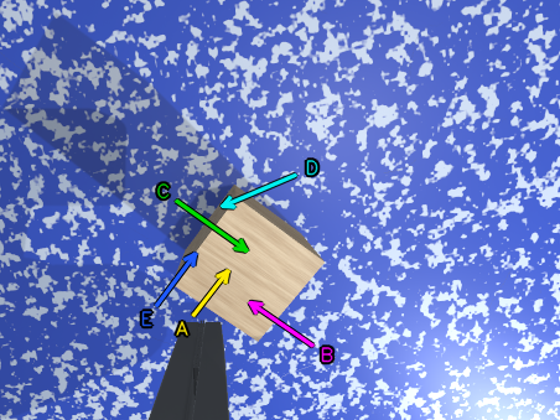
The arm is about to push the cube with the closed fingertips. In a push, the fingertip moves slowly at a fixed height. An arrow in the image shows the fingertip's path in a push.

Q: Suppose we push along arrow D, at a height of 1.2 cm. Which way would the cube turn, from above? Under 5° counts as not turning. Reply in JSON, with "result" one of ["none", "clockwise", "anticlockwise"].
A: {"result": "anticlockwise"}
